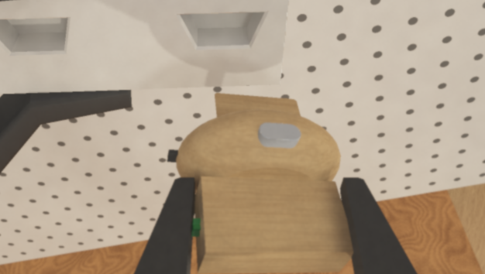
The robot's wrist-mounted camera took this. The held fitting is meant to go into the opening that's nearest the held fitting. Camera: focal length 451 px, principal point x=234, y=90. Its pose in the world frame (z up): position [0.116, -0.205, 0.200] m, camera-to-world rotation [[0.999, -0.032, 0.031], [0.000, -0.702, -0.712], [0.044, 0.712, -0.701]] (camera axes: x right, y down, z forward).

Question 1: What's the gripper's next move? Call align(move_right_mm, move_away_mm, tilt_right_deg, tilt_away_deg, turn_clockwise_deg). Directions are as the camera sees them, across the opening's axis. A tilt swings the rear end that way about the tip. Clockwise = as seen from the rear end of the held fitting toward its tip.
align(-5.2, -11.6, -3, 0, -13)

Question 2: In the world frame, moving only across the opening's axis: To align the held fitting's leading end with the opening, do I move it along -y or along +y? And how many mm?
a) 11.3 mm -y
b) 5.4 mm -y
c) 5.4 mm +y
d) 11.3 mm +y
d

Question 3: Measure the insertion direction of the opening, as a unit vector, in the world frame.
[0.00, 0.01, -1.00]

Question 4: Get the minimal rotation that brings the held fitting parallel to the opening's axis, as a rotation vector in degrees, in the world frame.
[0, -3, 0]

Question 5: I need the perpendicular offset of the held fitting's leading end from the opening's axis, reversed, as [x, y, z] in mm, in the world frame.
[-5.8, 11.3, 0.1]
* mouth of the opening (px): x=222, y=31
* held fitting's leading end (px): x=250, y=109
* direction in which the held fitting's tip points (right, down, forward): [-0.10, -0.71, 0.69]
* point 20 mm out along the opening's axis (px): x=225, y=92
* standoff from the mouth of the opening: 14.7 mm
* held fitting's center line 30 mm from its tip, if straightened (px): x=262, y=230
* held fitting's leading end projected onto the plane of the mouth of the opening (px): x=246, y=66
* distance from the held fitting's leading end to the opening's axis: 12.7 mm
